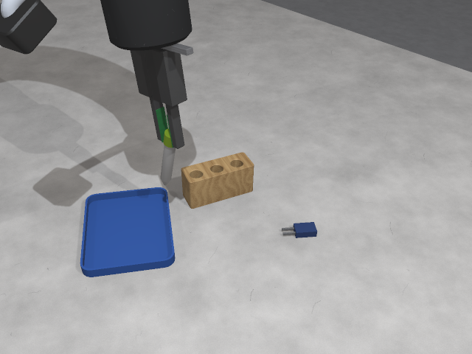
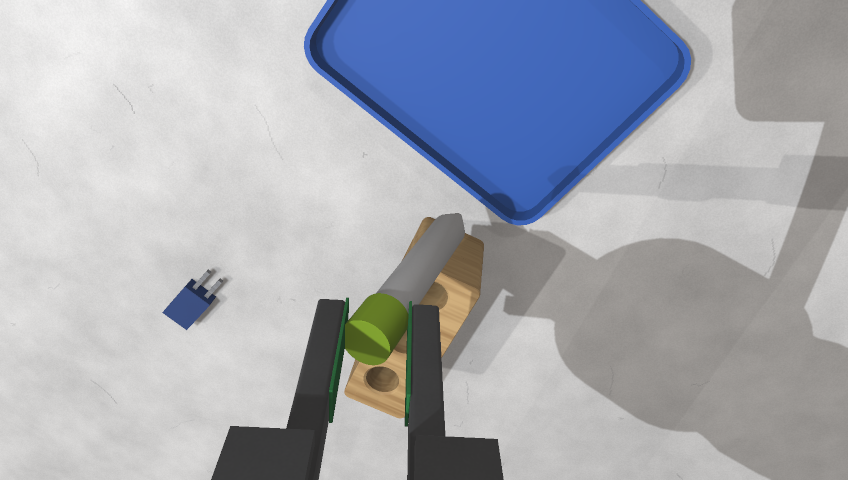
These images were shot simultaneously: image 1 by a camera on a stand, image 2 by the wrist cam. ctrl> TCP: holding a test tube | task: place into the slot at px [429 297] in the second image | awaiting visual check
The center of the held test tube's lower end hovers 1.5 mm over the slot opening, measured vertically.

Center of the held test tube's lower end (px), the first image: [165, 184]
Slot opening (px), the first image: [196, 173]
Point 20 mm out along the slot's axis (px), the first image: [195, 161]
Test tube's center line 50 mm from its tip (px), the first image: [168, 156]
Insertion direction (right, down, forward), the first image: [-0.02, 0.78, 0.62]
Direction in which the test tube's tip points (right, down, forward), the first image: [-0.19, 0.66, 0.72]
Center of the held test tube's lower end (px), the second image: [458, 216]
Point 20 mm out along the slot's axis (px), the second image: [423, 324]
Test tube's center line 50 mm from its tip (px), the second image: [413, 278]
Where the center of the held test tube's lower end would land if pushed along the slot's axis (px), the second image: [458, 214]
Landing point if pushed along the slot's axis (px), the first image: [165, 185]
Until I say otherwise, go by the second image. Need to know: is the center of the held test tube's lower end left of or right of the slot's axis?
Right
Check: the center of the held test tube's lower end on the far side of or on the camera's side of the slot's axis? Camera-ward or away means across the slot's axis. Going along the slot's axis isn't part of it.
Camera's side
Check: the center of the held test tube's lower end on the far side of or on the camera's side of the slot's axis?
Camera's side
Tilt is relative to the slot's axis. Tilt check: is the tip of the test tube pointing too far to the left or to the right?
right
